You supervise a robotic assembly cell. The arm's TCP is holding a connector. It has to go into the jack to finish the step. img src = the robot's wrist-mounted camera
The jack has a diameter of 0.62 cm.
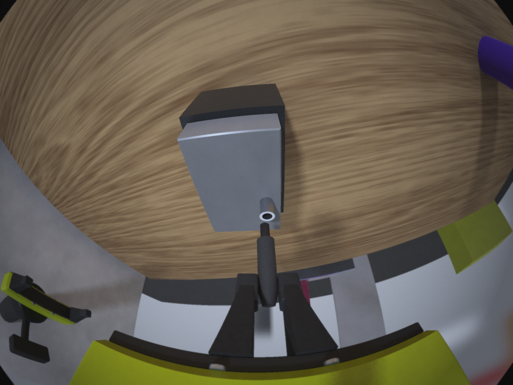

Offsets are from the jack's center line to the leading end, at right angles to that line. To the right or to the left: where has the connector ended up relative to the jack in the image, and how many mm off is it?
To the left, 1.8 mm
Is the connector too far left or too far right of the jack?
left
